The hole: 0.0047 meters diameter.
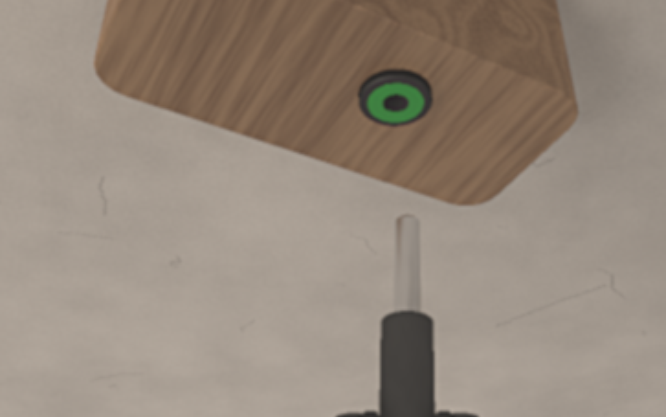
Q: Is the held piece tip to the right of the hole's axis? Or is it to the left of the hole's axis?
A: right
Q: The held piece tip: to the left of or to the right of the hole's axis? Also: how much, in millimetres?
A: 1.0 mm right
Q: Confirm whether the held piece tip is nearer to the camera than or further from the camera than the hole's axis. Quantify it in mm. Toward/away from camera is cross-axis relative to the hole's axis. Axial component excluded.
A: 0.1 mm nearer
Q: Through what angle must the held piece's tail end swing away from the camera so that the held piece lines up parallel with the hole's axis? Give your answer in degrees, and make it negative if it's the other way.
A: -2
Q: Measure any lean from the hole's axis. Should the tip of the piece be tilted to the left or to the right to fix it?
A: The tip should be tilted to the left.
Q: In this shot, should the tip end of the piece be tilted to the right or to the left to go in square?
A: It should be tilted to the left.
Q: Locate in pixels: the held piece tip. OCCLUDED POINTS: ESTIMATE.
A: [407, 219]
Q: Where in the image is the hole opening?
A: [395, 103]
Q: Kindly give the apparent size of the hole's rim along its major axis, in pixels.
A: 27
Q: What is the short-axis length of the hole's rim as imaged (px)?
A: 18
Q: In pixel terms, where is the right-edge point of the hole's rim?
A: [409, 102]
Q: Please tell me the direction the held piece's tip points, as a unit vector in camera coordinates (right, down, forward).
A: [0.00, -0.83, 0.56]
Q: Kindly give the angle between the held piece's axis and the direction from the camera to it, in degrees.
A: 56
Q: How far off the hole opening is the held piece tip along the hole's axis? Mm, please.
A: 24.6 mm
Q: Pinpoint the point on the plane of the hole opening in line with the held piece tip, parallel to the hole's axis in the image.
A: [401, 102]
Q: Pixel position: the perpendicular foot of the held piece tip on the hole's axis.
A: [400, 220]
